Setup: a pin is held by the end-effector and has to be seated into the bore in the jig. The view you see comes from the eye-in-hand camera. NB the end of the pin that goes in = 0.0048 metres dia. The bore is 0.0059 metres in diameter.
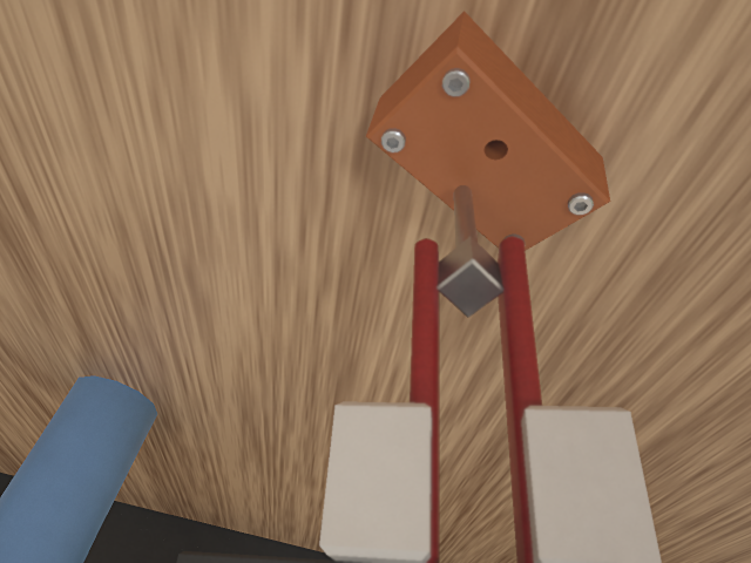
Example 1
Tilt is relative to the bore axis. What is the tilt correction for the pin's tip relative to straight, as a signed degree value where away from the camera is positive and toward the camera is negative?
-16°
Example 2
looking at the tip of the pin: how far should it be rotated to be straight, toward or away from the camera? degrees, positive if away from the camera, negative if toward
-16°
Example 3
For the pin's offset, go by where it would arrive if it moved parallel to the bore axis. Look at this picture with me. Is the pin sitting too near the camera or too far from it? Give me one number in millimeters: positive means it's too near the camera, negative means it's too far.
-10.9 mm
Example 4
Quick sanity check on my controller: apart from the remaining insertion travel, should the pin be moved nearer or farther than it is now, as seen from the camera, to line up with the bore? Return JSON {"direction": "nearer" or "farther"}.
{"direction": "nearer"}
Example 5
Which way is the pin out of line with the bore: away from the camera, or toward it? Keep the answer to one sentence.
It is out of line away from the camera.
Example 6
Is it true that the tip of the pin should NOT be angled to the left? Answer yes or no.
yes
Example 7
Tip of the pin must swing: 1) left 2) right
2
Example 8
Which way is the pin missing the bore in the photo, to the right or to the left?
It's missing it to the left.
